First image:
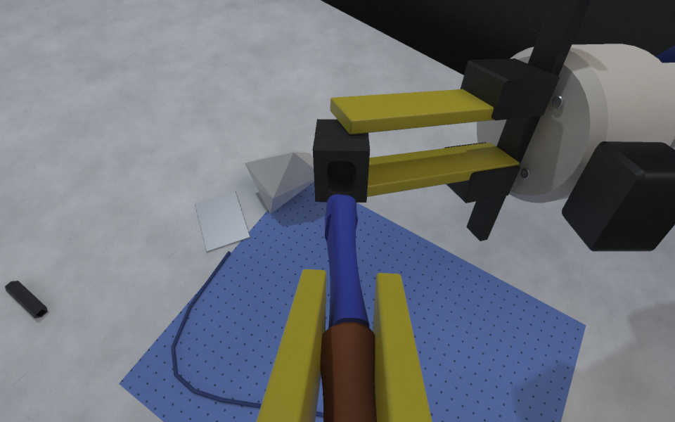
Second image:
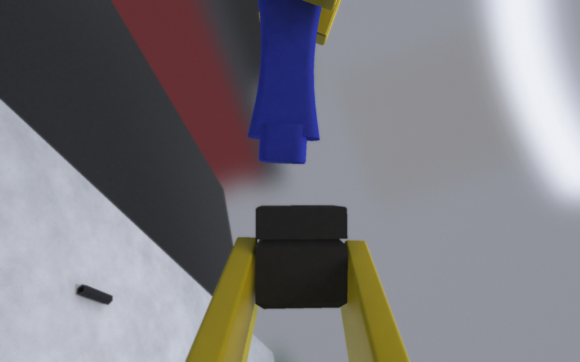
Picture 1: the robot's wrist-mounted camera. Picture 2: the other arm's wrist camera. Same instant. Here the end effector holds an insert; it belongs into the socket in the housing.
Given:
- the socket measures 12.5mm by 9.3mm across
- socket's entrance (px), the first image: (341,177)
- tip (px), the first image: (340,209)
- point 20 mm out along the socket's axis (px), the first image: (340,216)
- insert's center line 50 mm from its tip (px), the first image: (346,351)
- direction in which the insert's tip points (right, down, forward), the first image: [-0.03, -0.59, 0.81]
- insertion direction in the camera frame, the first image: [0.02, -0.63, 0.78]
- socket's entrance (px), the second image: (299,205)
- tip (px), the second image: (282,162)
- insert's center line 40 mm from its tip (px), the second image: (289,14)
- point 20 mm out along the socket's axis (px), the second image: (298,131)
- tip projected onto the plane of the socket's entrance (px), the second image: (282,206)
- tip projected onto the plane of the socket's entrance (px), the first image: (340,188)
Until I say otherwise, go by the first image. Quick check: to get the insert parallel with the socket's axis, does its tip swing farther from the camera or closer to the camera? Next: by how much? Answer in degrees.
closer, 3 degrees
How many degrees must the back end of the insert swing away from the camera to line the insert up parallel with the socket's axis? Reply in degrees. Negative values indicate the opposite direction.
3
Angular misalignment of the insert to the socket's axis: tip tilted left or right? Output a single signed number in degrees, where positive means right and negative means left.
-3
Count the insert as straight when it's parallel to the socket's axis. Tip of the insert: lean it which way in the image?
Right
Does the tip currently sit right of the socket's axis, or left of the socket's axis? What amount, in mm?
0.0 mm
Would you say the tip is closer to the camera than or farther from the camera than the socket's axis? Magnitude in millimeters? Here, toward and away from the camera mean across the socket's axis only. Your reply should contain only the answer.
farther, 4.4 mm
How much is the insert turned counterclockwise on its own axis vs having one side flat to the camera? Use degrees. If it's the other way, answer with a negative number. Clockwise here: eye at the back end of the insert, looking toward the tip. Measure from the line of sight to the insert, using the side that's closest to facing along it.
-10
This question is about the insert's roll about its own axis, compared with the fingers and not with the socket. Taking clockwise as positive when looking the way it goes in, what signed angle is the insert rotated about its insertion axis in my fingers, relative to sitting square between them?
7°
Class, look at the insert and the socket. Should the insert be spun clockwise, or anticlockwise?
anticlockwise
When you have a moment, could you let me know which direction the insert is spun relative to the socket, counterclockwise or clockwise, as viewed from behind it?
Clockwise
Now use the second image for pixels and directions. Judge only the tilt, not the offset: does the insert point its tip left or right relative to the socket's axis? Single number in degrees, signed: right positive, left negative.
-3
